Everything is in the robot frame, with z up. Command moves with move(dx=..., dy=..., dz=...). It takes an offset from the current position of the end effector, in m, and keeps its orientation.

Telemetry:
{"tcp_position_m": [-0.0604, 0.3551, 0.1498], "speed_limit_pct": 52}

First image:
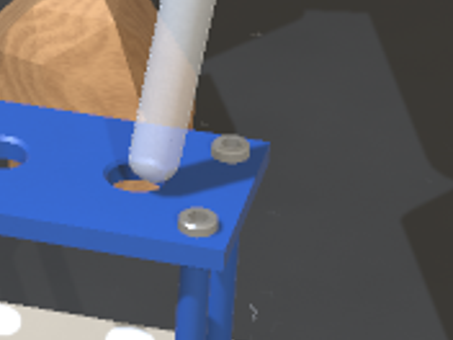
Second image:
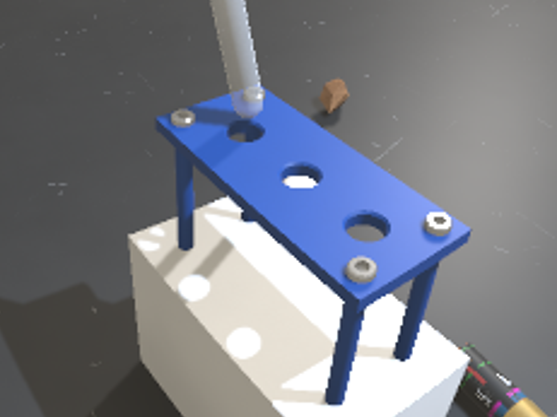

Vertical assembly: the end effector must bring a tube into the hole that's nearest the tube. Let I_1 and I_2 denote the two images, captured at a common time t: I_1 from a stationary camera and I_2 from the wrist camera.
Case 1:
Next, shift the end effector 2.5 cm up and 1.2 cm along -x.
move(dx=-0.0120, dy=0.0000, dz=0.0250)
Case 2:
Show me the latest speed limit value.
52%
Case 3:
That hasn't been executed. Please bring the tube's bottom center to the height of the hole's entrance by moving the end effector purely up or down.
move(dx=0.0000, dy=0.0000, dz=-0.0019)
